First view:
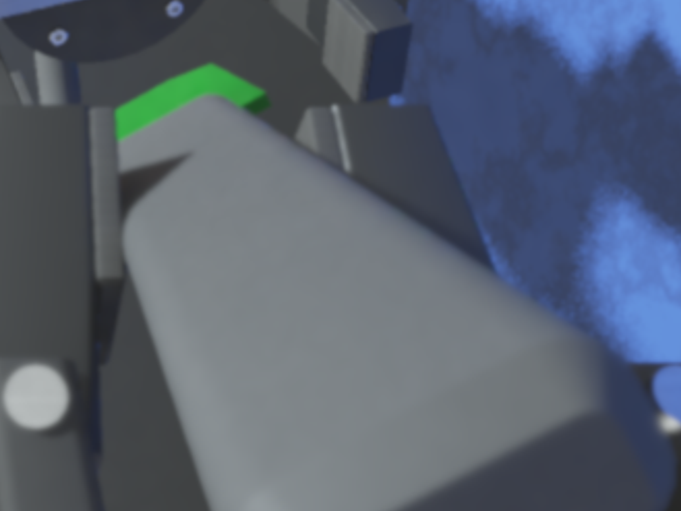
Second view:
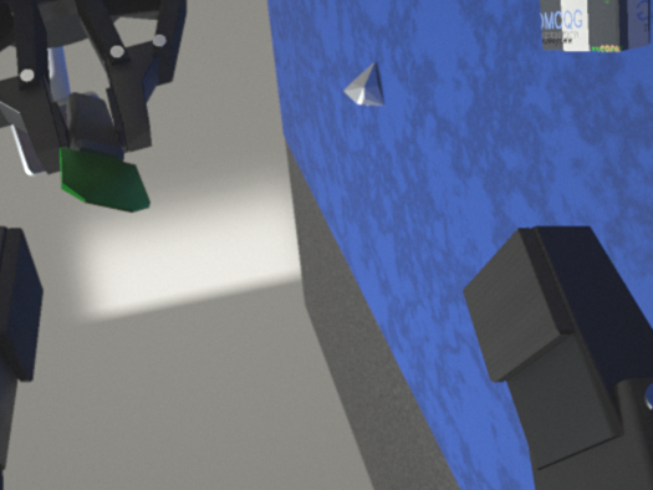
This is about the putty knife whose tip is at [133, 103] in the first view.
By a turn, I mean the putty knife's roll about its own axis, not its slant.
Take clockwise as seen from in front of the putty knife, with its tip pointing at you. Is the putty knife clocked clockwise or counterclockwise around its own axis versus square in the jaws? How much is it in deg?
clockwise, 30°
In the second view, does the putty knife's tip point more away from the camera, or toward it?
toward
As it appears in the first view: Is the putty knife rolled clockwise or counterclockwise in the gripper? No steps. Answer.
counterclockwise
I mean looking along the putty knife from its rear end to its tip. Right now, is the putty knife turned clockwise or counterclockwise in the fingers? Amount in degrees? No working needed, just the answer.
counterclockwise, 30°
